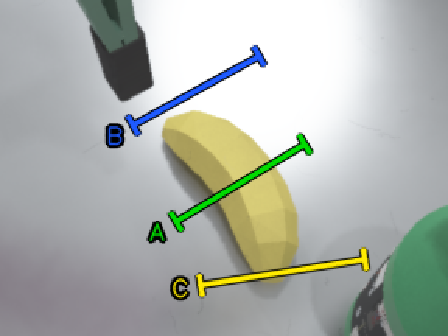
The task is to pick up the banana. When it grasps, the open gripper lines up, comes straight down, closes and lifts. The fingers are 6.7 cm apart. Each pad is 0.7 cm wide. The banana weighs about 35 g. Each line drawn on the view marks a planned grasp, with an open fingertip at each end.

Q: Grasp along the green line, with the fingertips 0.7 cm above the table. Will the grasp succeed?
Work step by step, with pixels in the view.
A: Open fingertips: (176, 221) and (304, 144)
Way in: clear.
The fingers overlap it by 1.8 cm from their tips.
Width at the pads: 2.9 cm
Once gripped, the pads press on it head-on.
Weight: about 35 g
Center of mass: (237, 180), 0.3 cm horizontally from the middle of where it's gripped
The pads can hold that.
Answer: Yes.
